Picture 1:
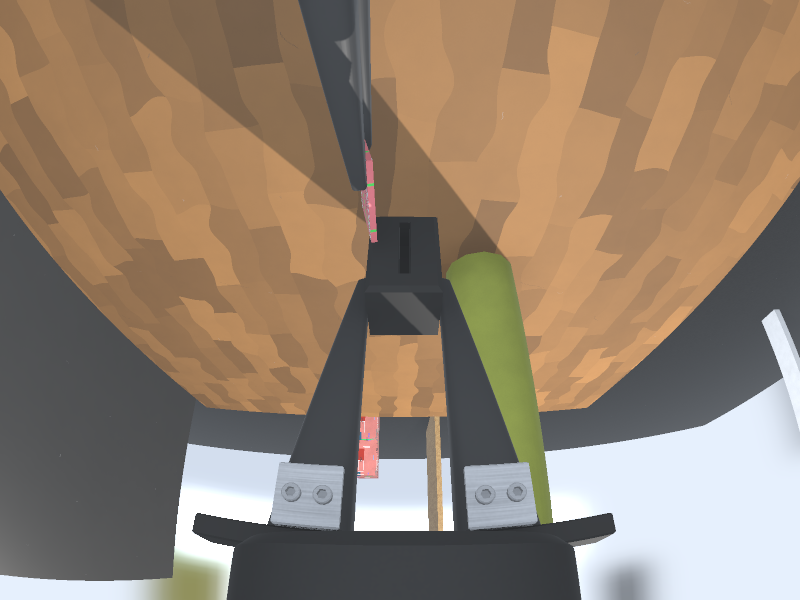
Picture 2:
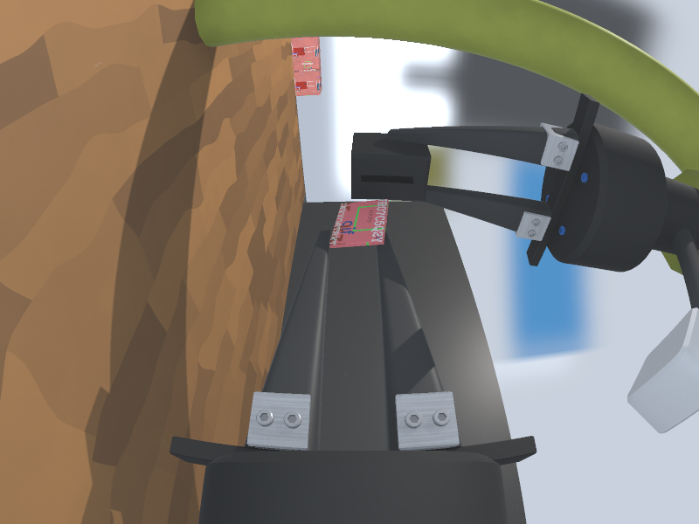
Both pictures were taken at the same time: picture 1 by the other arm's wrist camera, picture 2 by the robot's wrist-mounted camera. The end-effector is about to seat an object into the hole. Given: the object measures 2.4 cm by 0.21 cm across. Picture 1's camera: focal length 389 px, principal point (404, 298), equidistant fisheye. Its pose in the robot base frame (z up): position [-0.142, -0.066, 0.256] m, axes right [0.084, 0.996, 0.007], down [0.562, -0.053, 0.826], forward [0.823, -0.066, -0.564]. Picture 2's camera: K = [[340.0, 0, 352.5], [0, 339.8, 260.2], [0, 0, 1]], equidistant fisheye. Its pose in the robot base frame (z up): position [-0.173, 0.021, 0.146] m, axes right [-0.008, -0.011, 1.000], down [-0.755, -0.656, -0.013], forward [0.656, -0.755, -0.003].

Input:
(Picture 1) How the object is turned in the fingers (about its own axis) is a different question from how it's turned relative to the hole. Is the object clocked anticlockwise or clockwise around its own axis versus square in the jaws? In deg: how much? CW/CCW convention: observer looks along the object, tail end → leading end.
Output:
anticlockwise, 13 degrees

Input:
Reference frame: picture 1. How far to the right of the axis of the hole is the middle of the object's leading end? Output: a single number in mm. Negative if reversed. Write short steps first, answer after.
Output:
Leading end at (369, 223), hole at (404, 246)
Gap along the axis ≈ 1.3 mm
Pushed straight in, it lands at (369, 225)
Its miss has a component of 34.2 px to the left
Scale that way ≈ 2.73 px/mm
Offset = 34.2 / 2.73 = 12.5 mm
Final answer: -12.5

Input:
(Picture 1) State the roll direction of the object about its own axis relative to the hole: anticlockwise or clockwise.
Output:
anticlockwise

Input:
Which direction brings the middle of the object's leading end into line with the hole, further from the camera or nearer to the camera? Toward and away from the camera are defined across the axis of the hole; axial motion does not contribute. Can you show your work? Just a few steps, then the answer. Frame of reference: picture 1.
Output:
Picture 1: leading end at (369, 223), hole at (404, 246)
Picture 2: leading end at (364, 202), hole at (387, 179)
Let g be the gap along the axis, d the offset away from picture 1's camera, and s the offset to the right in picture 1
s ≈ -12.5 mm
In picture 1 it looks 8.6 mm out along the axis: 0.71 g + 0.7 d + 0.04 s = 8.6
In picture 2 it looks -12.3 mm across the axis (right is positive): -1.0 d + 0.05 s = -12.3
Solving: g = 1.3 mm, d = 11.7 mm
Final answer: nearer

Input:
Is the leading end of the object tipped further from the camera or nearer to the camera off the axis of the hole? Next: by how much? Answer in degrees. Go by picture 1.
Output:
nearer, 6 degrees

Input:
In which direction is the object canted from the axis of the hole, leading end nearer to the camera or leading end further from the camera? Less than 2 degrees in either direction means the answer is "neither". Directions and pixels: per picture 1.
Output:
nearer

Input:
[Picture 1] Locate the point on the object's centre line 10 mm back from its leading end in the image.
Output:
(367, 200)

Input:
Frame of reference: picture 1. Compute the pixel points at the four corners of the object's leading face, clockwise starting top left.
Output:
(362, 206), (367, 206), (377, 242), (371, 243)

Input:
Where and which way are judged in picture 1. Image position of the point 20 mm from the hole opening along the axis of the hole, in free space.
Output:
(404, 201)

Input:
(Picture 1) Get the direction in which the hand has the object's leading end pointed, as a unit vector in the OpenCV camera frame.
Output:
[0.00, 0.68, 0.73]

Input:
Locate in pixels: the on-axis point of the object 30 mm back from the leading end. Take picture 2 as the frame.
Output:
(356, 241)

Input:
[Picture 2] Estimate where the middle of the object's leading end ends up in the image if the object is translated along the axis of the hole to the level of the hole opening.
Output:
(364, 201)

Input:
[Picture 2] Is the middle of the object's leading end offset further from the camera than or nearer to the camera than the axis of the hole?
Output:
further

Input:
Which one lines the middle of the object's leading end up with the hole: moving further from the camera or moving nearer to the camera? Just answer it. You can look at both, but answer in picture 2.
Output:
nearer
